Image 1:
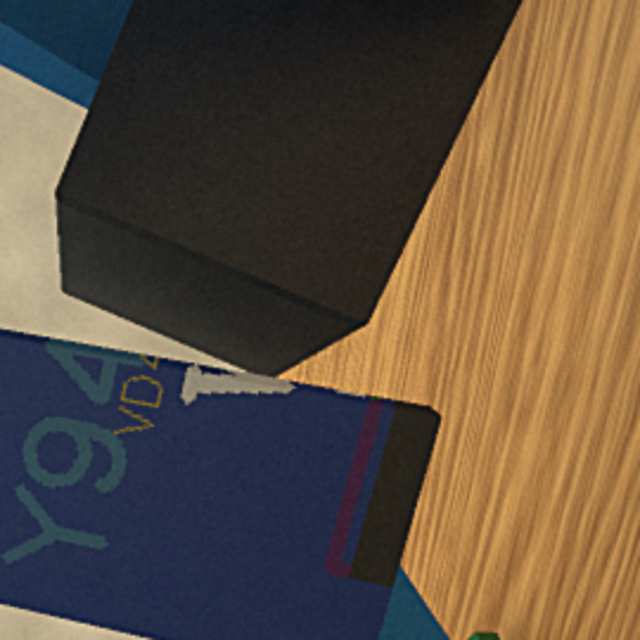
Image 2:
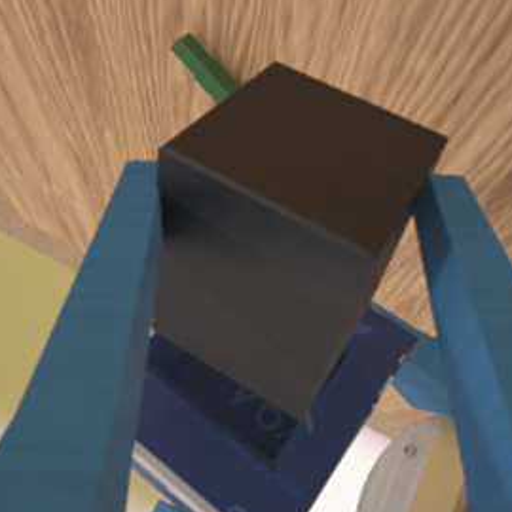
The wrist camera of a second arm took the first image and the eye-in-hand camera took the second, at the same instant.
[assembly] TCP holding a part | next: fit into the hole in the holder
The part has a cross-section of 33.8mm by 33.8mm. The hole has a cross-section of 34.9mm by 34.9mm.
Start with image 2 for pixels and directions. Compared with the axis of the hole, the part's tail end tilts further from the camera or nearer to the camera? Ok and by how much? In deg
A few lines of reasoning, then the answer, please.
If it were straight, the part would be seen about 25° from end-on
It's seen about 37° from end-on
Its tail end leans 37 - 25 = 12° further from the camera, so its leading end points nearer to the camera
Answer: Further, 12°
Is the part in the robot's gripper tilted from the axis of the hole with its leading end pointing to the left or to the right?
Left
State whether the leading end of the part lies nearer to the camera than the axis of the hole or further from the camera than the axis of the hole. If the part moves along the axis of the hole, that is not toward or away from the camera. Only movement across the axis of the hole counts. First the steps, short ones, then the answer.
Image 2: leading end at (267, 316), hole at (256, 343)
Image 1: leading end at (182, 307), hole at (144, 392)
Let g be the gap along the axis, d the offset away from image 2's camera, and s the offset to the right in image 2
s ≈ 1.1 mm
In image 2 it looks 5.8 mm out along the axis: 0.38 g + 0.93 d - 0.01 s = 5.8
In image 1 it looks 10.8 mm out along the axis: 0.99 g - 0.05 d + 0.1 s = 10.8
Solving: g = 10.9 mm, d = 1.8 mm
Answer: Further
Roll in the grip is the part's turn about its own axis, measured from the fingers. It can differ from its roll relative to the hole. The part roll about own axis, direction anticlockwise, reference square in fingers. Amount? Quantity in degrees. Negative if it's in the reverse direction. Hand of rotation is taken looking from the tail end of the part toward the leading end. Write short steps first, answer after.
Across its leading end, its midline runs from (203, 279) to (336, 356)
Square in the fingers, that would run from (189, 309) to (342, 323)
So it's rolled about 30° clockwise
Answer: -30
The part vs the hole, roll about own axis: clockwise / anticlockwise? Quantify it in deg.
Anticlockwise, 5°
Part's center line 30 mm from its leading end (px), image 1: (289, 64)
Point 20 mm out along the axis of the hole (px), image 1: (181, 227)
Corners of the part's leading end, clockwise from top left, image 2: (242, 236), (366, 303), (299, 419), (156, 330)
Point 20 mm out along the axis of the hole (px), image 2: (264, 304)
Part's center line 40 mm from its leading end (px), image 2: (307, 170)
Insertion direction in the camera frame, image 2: [-0.09, 0.55, 0.83]
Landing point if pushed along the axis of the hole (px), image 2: (263, 336)
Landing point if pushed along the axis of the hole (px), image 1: (162, 396)
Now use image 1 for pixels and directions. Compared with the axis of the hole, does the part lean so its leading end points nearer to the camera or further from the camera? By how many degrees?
Nearer, 3°
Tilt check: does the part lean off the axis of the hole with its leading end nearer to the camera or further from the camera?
Nearer
